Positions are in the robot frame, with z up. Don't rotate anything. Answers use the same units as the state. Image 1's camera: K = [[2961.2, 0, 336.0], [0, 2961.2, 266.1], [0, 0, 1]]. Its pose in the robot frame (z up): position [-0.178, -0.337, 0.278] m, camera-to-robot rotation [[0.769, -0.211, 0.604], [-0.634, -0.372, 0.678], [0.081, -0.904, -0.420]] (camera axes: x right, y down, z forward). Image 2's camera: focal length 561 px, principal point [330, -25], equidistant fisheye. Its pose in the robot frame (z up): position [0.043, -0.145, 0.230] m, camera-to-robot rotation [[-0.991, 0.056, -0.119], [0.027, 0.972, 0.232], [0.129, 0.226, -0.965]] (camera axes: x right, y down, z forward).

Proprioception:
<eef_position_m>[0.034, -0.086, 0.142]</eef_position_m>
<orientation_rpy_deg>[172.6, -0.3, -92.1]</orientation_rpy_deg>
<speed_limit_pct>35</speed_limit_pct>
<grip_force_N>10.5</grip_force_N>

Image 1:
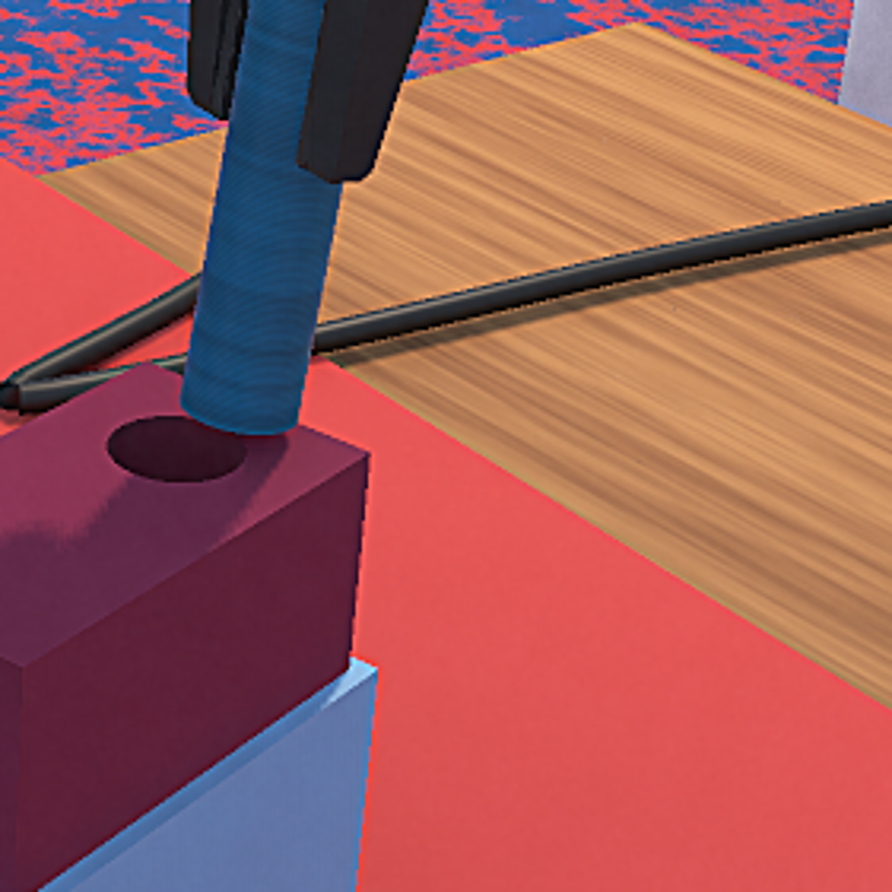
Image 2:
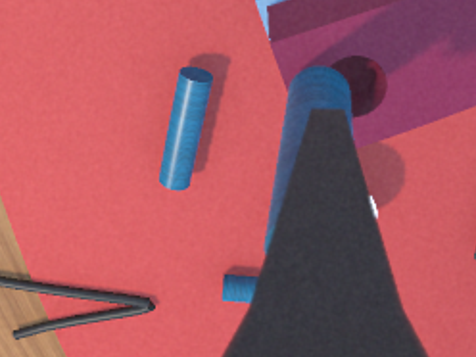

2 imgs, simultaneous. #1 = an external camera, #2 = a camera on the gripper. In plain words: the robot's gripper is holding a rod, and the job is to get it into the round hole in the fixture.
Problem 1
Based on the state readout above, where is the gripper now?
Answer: [0.034, -0.086, 0.142]

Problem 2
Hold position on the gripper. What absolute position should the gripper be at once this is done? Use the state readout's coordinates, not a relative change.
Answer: [0.034, -0.086, 0.142]

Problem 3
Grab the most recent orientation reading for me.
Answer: [172.6, -0.3, -92.1]
